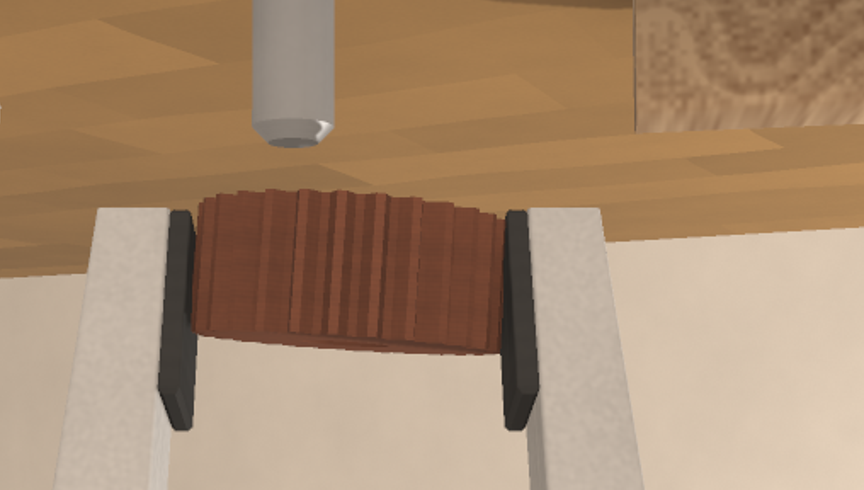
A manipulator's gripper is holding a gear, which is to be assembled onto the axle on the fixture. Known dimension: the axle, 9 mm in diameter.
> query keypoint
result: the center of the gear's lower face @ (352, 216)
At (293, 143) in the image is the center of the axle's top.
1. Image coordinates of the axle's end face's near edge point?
(292, 137)
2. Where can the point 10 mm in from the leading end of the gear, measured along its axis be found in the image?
(346, 312)
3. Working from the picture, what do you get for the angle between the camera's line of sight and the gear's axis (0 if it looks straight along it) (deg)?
82°
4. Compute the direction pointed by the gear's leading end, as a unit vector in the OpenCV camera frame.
[0.07, -0.99, 0.09]
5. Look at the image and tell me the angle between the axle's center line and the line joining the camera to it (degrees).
78°
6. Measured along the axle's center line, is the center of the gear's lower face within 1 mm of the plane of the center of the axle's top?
No
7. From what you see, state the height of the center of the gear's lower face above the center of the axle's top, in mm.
9 mm
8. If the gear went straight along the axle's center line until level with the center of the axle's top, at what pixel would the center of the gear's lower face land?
(352, 131)
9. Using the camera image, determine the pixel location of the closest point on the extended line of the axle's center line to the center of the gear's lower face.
(292, 224)
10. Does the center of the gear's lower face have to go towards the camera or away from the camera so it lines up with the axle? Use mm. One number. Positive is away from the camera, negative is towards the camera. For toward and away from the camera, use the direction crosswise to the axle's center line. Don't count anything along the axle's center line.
+6
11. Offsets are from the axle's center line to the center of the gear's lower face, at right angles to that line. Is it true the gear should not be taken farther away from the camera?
No
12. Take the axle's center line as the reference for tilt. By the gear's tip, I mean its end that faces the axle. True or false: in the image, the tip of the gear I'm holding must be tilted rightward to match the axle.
False
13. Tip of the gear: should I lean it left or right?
Left.
